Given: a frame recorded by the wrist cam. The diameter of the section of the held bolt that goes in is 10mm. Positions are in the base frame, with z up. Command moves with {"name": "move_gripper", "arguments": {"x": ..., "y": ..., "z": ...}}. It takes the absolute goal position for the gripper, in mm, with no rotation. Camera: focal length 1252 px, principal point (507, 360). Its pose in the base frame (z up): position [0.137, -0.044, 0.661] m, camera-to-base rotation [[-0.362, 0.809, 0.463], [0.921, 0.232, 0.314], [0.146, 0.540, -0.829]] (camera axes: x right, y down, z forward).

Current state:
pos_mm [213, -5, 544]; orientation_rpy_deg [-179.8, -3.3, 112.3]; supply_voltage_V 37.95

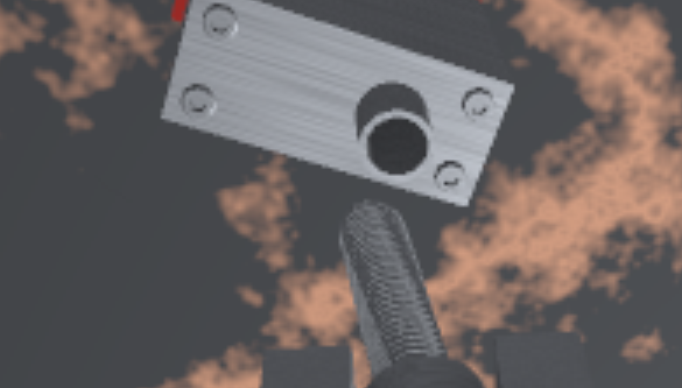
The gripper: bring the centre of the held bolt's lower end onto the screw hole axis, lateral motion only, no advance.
{"name": "move_gripper", "arguments": {"x": 216, "y": 3, "z": 544}}
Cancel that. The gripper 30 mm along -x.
{"name": "move_gripper", "arguments": {"x": 183, "y": -5, "z": 544}}
